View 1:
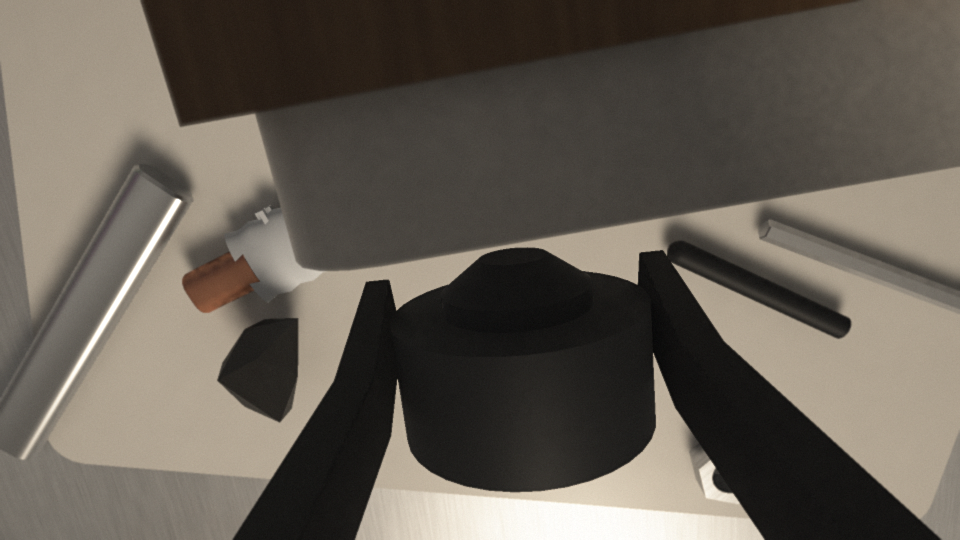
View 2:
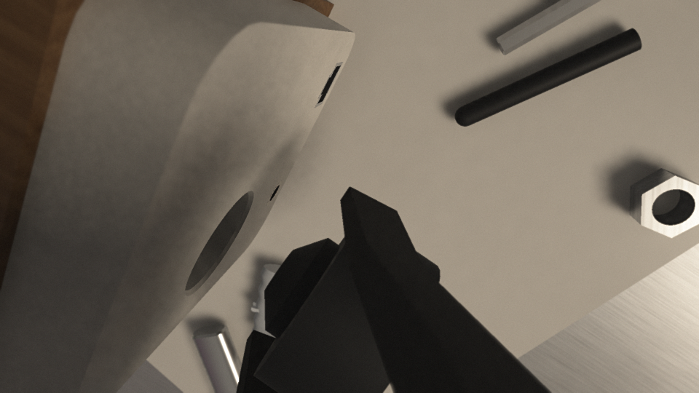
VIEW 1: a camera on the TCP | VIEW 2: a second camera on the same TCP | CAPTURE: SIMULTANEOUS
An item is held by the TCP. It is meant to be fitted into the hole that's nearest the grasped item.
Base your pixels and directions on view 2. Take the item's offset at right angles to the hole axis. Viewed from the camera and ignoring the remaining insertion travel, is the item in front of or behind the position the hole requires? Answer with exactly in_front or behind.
behind

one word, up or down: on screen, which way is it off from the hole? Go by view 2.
up

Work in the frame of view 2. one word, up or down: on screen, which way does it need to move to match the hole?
down

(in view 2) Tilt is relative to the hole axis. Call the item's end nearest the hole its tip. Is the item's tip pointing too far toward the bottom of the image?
No
